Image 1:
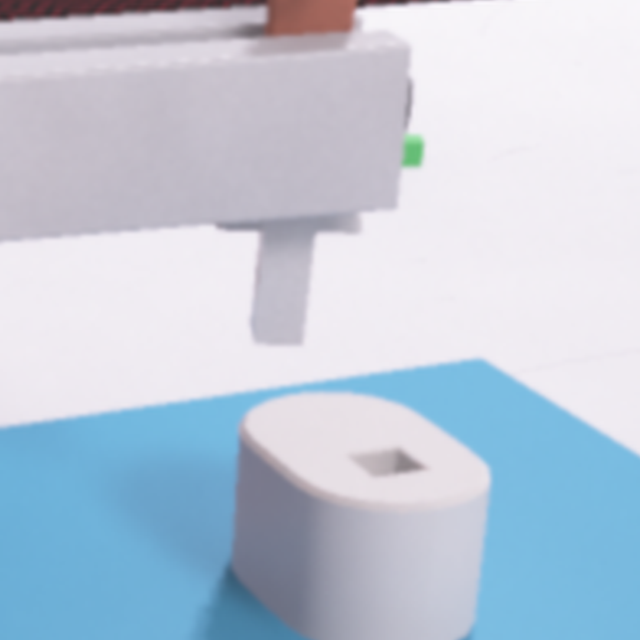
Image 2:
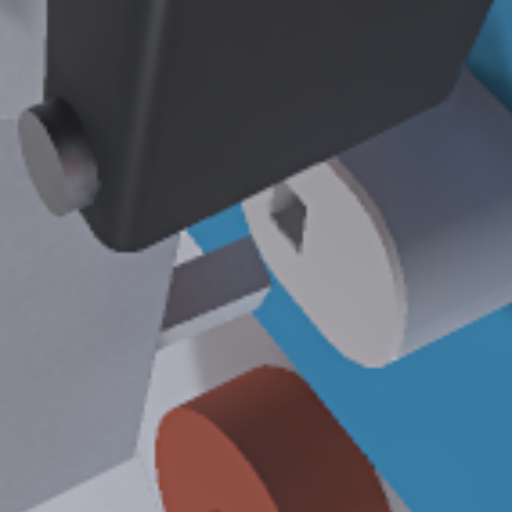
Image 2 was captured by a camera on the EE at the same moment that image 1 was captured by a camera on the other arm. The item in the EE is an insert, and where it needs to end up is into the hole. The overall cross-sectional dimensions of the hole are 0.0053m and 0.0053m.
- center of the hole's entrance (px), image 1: (386, 461)
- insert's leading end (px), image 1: (276, 335)
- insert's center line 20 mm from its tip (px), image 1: (297, 136)
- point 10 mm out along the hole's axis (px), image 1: (395, 362)
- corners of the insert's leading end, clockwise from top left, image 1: (249, 324), (299, 326), (303, 347), (252, 345)
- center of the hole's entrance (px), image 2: (286, 212)
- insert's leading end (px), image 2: (255, 271)
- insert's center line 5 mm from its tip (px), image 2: (203, 293)
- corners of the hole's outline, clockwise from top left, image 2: (274, 171), (305, 207), (299, 252), (269, 216)
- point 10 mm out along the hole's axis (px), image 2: (194, 257)
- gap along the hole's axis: 0.0101 m
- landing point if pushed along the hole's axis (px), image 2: (356, 221)
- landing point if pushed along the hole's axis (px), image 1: (270, 432)

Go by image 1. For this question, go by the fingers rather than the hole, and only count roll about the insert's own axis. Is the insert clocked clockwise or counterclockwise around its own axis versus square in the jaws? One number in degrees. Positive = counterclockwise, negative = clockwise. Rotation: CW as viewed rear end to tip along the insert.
-13

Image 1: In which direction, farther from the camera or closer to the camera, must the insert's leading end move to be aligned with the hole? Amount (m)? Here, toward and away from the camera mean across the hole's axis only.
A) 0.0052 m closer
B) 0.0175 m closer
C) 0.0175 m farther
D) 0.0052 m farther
A

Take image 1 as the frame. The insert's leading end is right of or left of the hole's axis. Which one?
left

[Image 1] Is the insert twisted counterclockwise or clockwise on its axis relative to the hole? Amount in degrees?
22 deg clockwise

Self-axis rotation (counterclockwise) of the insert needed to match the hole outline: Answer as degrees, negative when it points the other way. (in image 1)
22

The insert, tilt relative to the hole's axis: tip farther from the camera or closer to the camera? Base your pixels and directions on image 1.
farther
